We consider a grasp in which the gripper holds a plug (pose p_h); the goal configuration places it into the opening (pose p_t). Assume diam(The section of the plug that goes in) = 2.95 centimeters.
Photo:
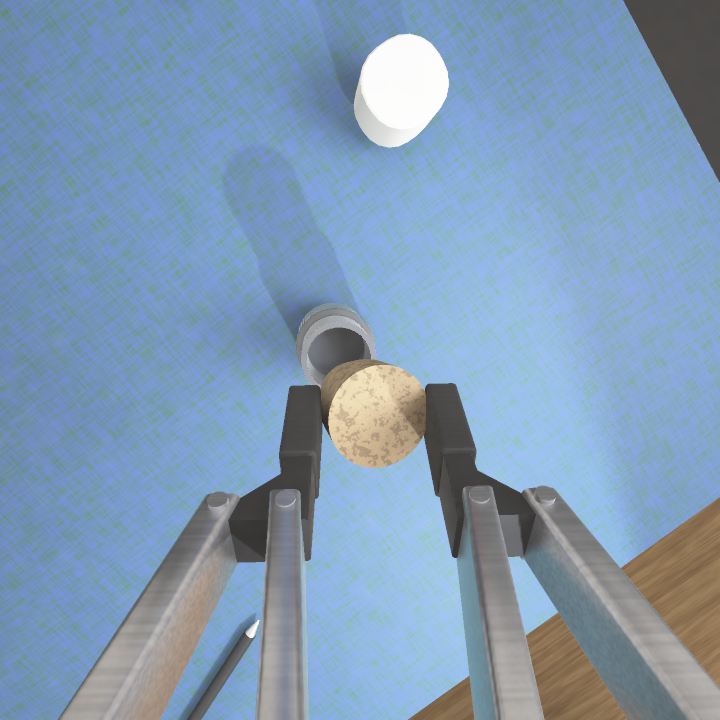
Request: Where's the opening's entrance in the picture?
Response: (339, 359)
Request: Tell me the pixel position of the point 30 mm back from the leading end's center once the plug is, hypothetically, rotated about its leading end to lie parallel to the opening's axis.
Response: (359, 418)
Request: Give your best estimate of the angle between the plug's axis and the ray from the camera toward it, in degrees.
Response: 21°
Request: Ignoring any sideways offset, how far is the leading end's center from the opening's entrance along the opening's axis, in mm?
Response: Unclear when looking along the axis: probably 53 to 78 mm. A look from the side would settle it.
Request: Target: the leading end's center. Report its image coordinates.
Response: (351, 393)
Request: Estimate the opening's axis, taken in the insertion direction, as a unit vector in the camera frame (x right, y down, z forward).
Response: [-0.09, -0.18, 0.98]
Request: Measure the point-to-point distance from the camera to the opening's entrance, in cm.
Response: 24.1 cm
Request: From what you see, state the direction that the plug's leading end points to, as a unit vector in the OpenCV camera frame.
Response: [-0.30, -0.17, 0.94]
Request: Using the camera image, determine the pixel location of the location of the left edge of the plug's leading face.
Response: (320, 395)
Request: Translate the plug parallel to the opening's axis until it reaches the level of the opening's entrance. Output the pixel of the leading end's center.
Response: (341, 360)
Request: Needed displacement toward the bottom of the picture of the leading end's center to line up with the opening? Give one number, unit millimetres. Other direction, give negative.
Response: -0.4
